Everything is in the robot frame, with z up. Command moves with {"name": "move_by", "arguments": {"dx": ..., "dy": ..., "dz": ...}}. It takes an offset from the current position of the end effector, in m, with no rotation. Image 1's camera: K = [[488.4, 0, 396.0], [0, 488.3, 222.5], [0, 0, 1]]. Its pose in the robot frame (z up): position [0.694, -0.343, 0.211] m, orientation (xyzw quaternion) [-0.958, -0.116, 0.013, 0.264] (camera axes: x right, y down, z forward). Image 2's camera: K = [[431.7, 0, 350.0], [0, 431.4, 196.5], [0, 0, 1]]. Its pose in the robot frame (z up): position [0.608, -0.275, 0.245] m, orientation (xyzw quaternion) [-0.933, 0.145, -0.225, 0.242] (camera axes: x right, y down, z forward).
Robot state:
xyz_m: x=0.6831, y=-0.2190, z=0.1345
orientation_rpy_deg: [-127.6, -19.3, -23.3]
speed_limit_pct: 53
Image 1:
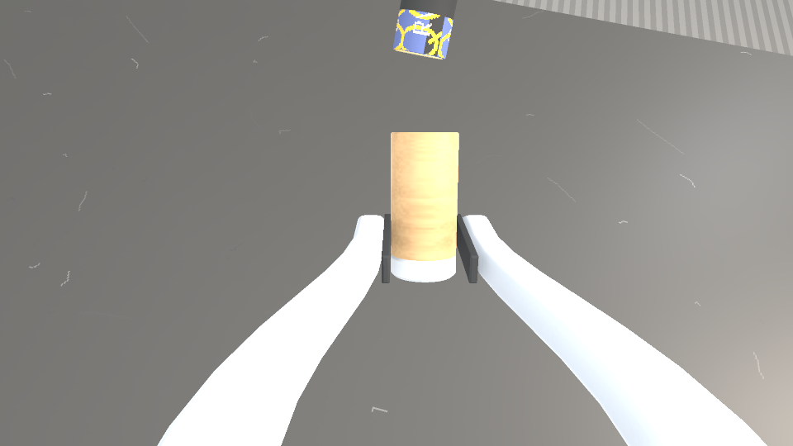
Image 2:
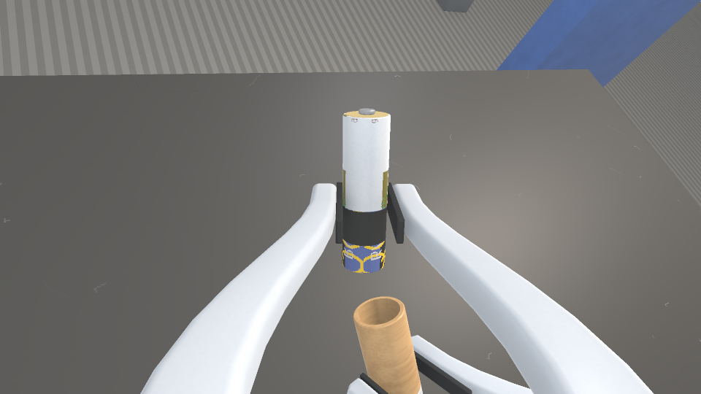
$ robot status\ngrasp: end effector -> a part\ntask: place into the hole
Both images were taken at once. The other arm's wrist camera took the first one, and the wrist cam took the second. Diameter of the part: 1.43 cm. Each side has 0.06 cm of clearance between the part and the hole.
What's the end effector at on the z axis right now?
0.1345 m
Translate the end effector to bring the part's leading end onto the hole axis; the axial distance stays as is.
{"name": "move_by", "arguments": {"dx": 0.0018, "dy": 0.0006, "dz": -0.0001}}
